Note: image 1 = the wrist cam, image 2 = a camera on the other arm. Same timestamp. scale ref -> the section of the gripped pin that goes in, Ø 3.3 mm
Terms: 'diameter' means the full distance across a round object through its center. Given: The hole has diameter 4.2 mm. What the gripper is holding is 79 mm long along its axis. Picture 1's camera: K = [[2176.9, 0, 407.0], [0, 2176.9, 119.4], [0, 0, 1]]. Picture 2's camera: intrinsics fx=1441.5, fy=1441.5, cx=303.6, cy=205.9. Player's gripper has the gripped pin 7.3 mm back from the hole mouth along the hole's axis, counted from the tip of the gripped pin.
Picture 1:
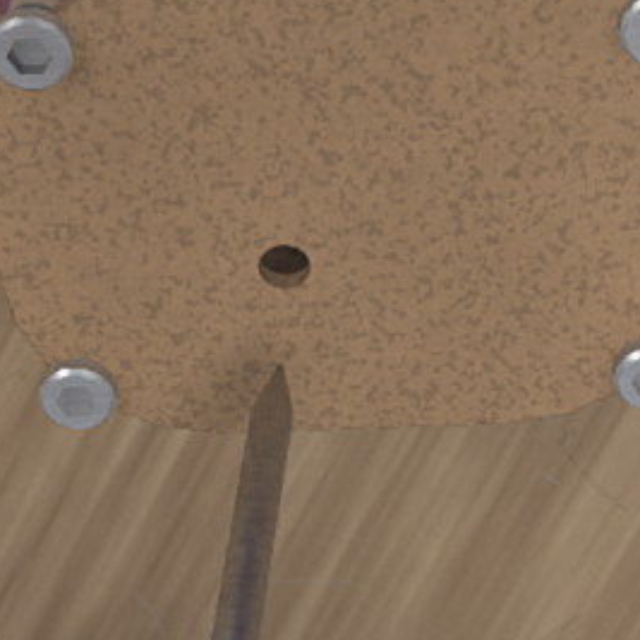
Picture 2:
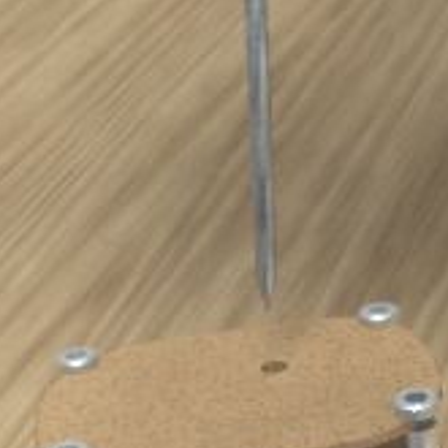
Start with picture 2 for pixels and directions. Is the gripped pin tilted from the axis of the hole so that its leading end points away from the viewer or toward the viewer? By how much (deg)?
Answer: 11° toward
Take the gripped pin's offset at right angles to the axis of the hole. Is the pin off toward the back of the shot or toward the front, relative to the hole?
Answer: Toward the back
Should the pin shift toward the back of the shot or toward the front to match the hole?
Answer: Toward the front
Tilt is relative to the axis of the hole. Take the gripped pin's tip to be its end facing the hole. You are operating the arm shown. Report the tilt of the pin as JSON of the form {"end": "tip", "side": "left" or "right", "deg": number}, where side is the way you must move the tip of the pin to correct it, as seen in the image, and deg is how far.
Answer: {"end": "tip", "side": "right", "deg": 5}
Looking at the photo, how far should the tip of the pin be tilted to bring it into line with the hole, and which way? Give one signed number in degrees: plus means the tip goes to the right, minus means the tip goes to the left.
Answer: 5°
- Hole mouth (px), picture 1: (284, 266)
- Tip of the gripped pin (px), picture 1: (280, 365)
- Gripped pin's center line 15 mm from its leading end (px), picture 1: (255, 519)
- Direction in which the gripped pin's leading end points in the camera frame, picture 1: [0.08, -0.65, 0.75]
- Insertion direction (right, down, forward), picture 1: [-0.01, -0.50, 0.87]
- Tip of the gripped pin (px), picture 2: (267, 309)
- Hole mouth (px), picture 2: (274, 367)
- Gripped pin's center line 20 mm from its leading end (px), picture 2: (262, 175)
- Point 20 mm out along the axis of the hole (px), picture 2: (257, 239)
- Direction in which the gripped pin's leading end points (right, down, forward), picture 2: [0.04, 0.99, 0.12]
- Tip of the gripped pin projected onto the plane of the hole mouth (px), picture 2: (273, 355)
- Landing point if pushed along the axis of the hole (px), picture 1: (283, 311)
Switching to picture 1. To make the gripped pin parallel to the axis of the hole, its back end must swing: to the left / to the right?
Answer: Right
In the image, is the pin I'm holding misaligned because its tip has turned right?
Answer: Yes
